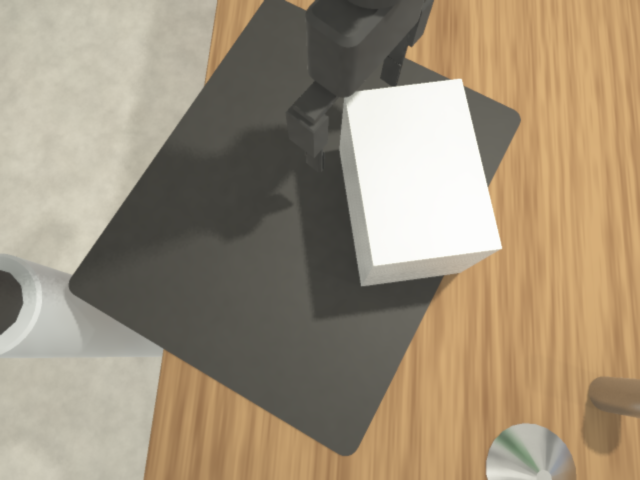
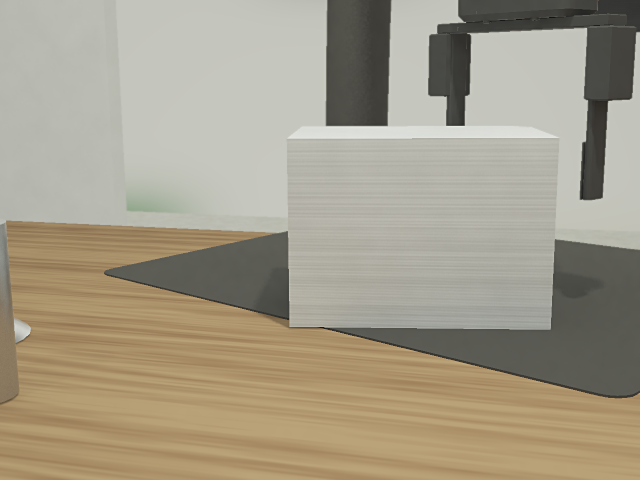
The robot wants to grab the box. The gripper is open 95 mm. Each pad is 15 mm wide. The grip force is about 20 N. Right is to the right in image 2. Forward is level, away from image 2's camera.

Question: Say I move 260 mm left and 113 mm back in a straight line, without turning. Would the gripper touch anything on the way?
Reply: Yes
